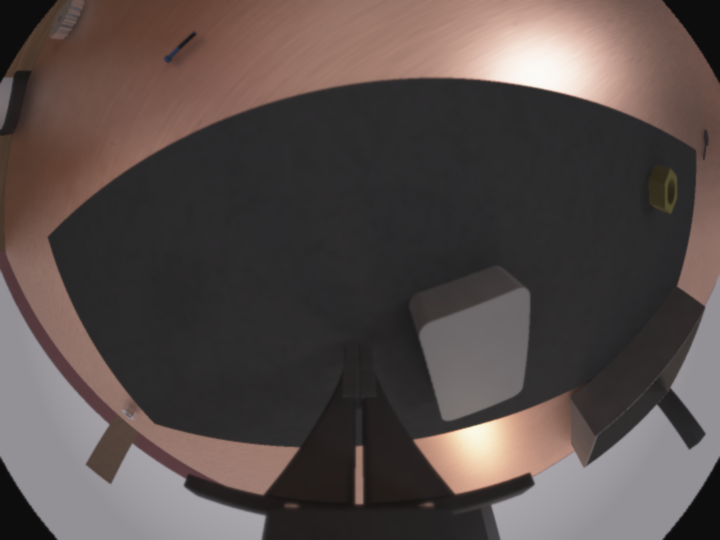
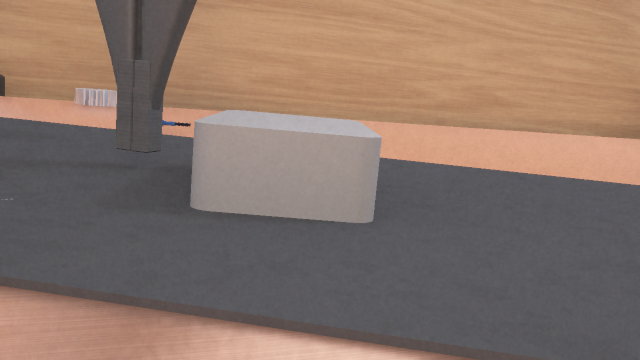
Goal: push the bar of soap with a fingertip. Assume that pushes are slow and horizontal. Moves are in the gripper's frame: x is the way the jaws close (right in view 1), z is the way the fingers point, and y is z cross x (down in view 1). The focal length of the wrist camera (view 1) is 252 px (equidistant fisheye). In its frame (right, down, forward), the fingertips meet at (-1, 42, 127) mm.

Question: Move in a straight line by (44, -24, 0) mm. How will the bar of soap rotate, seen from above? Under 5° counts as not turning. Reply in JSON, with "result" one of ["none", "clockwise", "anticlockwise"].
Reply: {"result": "clockwise"}
